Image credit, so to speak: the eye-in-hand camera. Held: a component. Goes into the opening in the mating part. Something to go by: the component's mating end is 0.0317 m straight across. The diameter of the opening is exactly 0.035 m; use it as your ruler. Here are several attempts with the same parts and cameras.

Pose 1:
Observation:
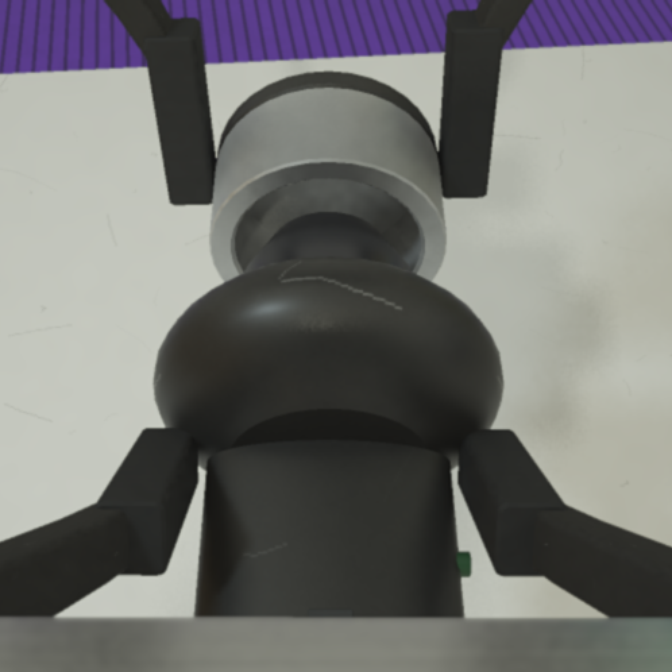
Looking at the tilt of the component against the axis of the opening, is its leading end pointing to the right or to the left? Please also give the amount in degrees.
0.0°
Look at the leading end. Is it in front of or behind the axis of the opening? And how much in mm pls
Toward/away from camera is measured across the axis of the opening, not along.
0 mm
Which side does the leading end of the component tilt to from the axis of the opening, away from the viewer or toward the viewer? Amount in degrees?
0.0°
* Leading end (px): (328, 255)
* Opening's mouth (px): (327, 252)
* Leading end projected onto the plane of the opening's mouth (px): (327, 252)
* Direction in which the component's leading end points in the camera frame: [0.00, -0.83, 0.55]

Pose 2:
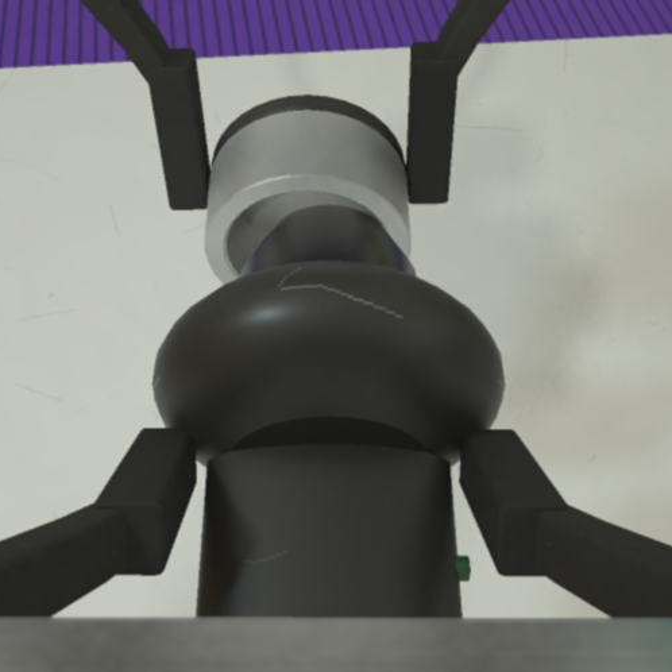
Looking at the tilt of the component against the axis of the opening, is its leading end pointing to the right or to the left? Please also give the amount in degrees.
0.0°
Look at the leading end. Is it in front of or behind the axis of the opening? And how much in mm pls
21 mm in front
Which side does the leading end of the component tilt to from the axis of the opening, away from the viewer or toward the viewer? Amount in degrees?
2.2° toward
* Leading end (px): (328, 247)
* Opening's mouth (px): (307, 252)
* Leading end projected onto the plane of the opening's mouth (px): (327, 179)
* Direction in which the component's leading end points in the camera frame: [0.00, -0.87, 0.50]

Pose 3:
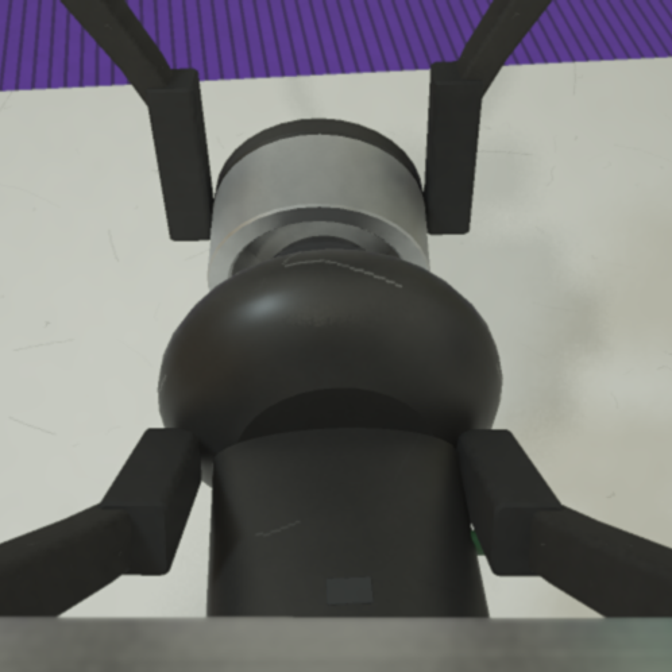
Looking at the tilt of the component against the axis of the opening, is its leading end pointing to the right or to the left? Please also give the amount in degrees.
2.8° left
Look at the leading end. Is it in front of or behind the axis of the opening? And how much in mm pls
4 mm in front
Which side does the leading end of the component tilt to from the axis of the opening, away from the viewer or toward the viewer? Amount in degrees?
10.5° away
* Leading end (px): (321, 283)
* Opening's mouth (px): (319, 287)
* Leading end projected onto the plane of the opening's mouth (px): (321, 274)
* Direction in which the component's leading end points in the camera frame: [-0.05, -0.72, 0.69]

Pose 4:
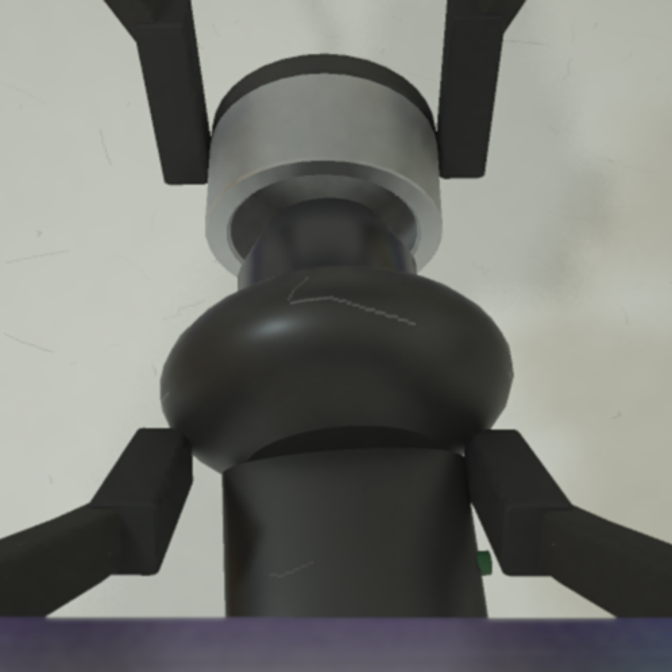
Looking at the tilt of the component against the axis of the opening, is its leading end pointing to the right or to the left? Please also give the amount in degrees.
4.2° left
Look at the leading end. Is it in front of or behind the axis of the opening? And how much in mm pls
5 mm in front
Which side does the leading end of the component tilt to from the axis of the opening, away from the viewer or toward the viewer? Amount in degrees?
0.1° away
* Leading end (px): (323, 237)
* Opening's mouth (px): (323, 239)
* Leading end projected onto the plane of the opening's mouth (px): (323, 223)
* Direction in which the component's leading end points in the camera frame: [-0.07, -0.90, 0.43]

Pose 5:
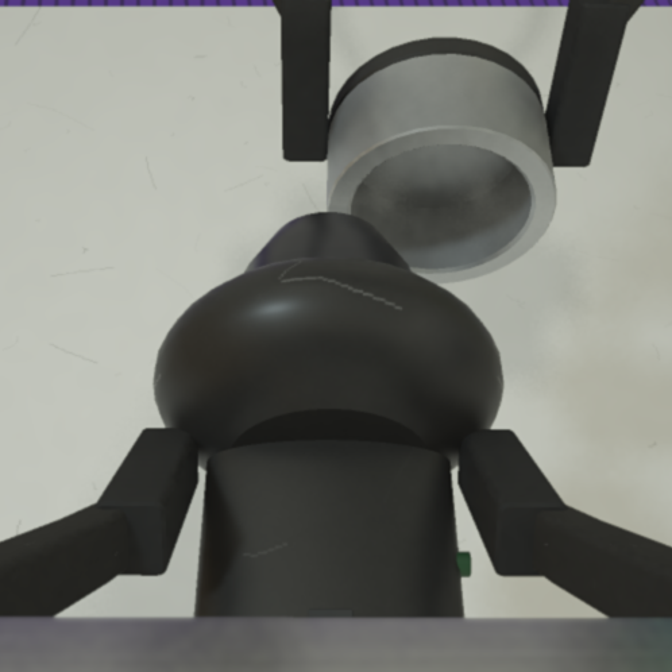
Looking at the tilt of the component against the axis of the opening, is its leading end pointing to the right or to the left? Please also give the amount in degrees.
1.2° left
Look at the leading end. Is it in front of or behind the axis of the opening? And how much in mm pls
3 mm in front
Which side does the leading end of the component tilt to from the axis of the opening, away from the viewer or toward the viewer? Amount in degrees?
3.2° away
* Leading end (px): (328, 255)
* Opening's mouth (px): (440, 214)
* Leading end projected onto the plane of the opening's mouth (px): (328, 209)
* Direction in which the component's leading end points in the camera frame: [0.00, -0.83, 0.55]
